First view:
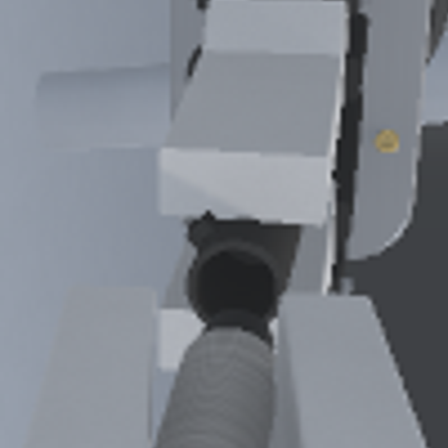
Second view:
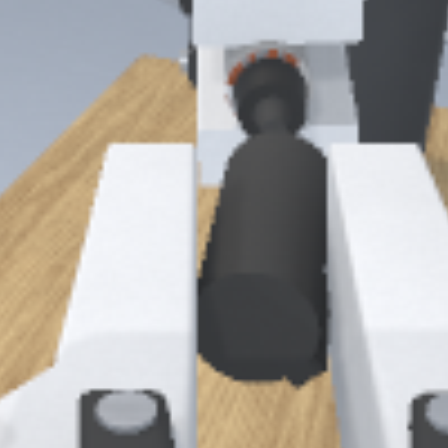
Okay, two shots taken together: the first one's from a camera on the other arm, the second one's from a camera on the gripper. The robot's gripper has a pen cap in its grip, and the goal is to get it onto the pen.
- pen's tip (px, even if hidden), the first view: (241, 324)
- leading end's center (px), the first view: (235, 288)
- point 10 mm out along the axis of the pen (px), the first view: (250, 290)
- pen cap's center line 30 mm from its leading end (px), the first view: (258, 227)
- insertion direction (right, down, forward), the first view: [-0.22, 0.41, -0.88]
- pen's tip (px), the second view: (274, 130)
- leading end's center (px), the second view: (278, 179)
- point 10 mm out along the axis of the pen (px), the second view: (278, 165)
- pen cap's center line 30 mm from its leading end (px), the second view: (256, 312)
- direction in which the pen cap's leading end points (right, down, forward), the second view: [0.19, -0.42, 0.89]
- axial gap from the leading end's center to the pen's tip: 9.8 mm
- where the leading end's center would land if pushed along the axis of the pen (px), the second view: (274, 143)
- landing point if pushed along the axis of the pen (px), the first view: (226, 322)
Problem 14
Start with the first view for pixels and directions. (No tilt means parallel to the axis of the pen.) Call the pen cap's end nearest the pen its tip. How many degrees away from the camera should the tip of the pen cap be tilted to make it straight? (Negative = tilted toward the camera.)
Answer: 7.0°
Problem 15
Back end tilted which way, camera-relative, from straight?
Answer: Away from the camera.
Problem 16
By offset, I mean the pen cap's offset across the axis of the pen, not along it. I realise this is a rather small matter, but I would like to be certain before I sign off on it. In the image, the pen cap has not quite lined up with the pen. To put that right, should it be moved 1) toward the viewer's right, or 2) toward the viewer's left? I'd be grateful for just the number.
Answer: 1
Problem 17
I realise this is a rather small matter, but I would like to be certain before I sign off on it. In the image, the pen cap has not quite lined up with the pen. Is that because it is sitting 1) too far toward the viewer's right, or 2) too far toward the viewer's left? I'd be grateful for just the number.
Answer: 2
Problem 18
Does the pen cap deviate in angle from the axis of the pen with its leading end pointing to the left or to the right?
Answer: left
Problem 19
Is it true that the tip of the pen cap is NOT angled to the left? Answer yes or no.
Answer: no
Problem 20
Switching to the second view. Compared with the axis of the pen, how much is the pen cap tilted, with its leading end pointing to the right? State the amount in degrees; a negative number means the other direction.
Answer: +7.1
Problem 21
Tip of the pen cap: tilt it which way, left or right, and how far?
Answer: 7.1° to the left
